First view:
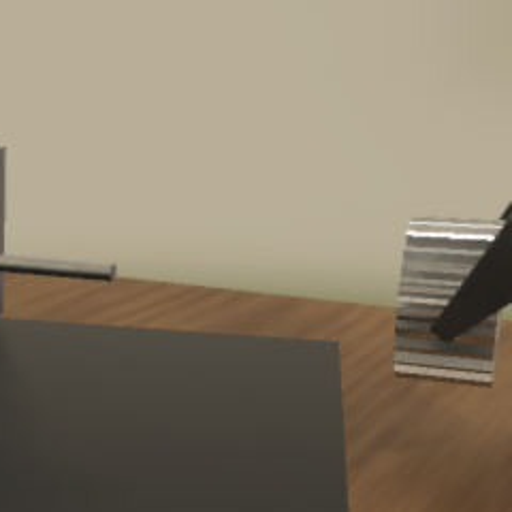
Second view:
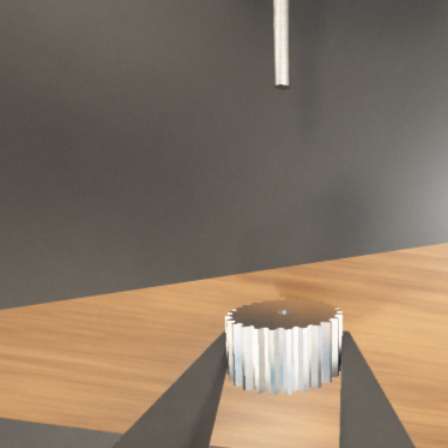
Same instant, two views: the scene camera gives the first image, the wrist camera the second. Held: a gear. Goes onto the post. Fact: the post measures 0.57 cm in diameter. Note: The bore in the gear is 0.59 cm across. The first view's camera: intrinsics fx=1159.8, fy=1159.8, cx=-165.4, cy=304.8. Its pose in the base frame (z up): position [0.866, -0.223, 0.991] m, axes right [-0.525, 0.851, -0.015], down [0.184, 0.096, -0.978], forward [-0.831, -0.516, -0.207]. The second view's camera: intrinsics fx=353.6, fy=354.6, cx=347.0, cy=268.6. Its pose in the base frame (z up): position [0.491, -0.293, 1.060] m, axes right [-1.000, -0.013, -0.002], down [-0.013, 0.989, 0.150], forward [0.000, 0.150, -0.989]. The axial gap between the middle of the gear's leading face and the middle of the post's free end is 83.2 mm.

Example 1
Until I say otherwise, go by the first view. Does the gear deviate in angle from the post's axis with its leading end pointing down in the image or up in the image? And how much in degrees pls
0 degrees
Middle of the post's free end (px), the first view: [113, 272]
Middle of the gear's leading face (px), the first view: [405, 296]
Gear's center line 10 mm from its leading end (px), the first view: [446, 300]
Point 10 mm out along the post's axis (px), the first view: [144, 275]
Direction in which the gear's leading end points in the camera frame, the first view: [-0.85, -0.09, 0.51]
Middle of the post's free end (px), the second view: [282, 87]
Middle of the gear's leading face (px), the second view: [285, 312]
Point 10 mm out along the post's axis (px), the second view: [282, 116]
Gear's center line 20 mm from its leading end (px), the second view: [286, 360]
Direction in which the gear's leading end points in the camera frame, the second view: [0.01, -0.99, -0.15]
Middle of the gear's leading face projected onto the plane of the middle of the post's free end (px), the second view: [282, 87]
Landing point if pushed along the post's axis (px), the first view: [113, 272]
